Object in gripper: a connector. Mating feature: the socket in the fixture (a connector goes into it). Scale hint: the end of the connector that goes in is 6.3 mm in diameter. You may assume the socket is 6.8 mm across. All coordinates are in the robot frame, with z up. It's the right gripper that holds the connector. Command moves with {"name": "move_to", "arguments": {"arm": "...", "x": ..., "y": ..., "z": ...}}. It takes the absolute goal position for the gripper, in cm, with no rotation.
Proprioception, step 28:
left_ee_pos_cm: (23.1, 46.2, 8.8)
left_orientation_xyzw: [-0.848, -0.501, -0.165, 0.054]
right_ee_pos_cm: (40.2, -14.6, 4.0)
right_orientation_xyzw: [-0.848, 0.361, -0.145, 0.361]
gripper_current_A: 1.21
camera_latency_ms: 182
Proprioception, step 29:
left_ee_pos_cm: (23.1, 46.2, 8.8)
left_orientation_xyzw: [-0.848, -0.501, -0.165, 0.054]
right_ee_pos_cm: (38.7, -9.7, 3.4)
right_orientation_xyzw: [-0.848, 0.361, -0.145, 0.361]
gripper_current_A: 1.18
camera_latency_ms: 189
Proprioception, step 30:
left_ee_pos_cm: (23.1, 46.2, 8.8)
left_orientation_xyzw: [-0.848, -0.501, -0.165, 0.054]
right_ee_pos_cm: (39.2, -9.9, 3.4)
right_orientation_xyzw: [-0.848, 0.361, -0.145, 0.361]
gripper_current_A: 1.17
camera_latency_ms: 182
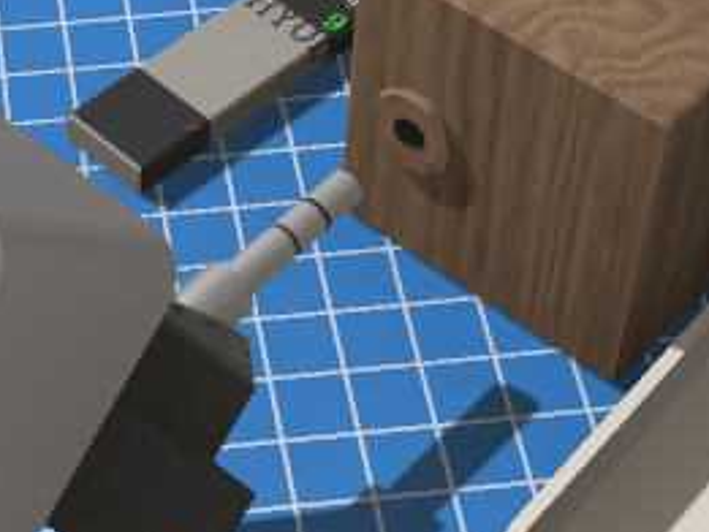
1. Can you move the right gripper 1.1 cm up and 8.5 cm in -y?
{"name": "move_to", "arguments": {"arm": "right", "x": 39.2, "y": -18.4, "z": 4.5}}

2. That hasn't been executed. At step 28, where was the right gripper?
(40.2, -14.6, 4.0)
